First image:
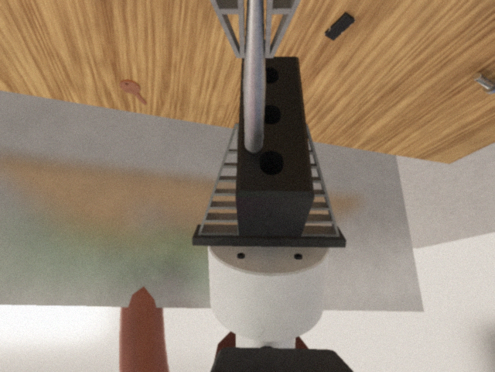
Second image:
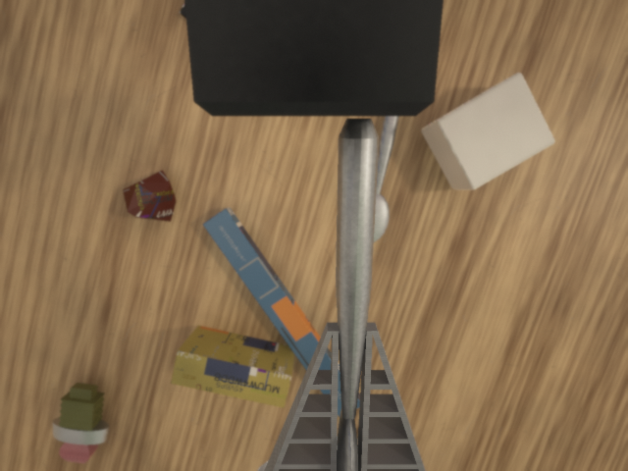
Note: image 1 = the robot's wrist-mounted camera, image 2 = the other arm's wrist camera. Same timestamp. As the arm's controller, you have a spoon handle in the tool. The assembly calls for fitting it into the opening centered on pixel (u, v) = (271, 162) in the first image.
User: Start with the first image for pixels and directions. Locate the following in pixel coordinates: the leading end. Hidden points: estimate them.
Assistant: (253,147)

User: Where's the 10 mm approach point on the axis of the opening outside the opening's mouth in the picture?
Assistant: (272,149)

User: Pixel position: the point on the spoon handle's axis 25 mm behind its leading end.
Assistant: (254,110)

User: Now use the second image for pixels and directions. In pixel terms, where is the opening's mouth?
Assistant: (320,115)

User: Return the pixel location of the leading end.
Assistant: (358,118)

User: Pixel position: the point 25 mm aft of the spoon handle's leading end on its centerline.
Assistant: (355,226)

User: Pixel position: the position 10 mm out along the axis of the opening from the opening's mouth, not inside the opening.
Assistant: (320,165)

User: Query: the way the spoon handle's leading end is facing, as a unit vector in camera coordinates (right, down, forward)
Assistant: [0.00, -0.95, -0.31]

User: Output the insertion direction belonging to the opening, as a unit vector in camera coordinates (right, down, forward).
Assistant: [0.00, -0.95, -0.31]

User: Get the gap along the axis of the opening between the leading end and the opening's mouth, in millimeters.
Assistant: 1

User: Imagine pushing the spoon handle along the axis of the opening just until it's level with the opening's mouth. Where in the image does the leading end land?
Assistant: (359,114)

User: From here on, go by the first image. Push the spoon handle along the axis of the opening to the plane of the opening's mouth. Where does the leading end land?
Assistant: (253,148)

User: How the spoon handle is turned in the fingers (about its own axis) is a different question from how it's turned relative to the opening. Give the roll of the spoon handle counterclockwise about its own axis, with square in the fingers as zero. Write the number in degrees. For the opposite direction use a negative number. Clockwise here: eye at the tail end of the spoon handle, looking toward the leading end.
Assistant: 0.0

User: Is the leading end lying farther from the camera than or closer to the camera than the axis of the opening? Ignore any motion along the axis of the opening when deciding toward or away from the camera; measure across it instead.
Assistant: farther

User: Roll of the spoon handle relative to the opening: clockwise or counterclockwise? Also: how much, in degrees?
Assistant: 0.0 degrees

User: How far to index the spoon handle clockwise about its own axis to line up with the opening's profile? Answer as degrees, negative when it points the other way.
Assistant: 0.0

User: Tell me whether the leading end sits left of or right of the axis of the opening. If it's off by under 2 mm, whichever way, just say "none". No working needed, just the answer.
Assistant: left

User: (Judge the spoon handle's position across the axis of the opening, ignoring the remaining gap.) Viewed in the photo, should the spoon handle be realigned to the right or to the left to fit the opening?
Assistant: Right

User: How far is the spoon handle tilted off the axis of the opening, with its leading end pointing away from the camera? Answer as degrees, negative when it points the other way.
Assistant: 0.0

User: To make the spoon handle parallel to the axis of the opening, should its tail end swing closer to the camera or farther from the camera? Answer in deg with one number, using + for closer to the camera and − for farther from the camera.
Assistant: 0.0

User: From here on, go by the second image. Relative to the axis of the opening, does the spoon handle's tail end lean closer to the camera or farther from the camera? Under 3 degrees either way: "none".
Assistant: none
